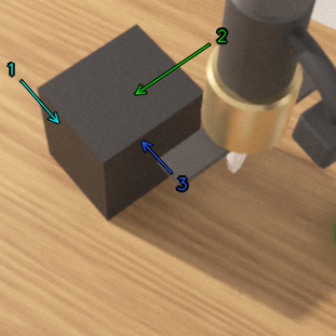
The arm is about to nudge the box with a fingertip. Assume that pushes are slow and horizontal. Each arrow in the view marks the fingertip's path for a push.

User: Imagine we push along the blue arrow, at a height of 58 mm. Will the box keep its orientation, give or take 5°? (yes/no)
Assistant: yes
